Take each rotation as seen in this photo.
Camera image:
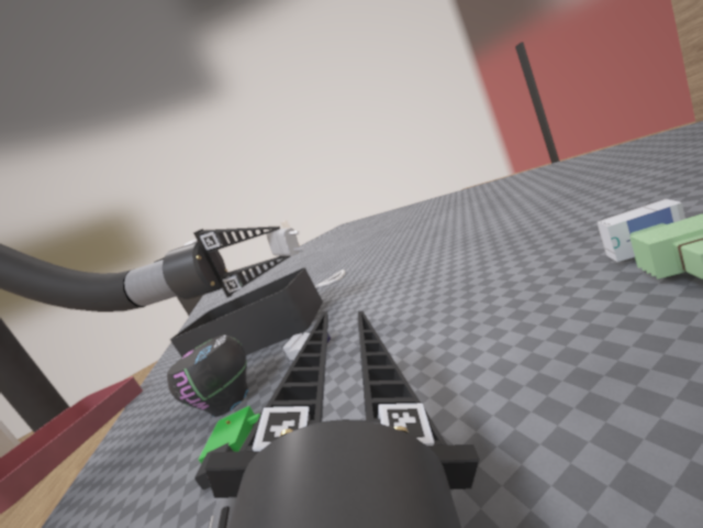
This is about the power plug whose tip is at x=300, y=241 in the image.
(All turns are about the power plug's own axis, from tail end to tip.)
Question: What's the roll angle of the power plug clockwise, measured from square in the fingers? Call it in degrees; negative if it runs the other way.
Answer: 6
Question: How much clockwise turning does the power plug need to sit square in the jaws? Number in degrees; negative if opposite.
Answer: -6
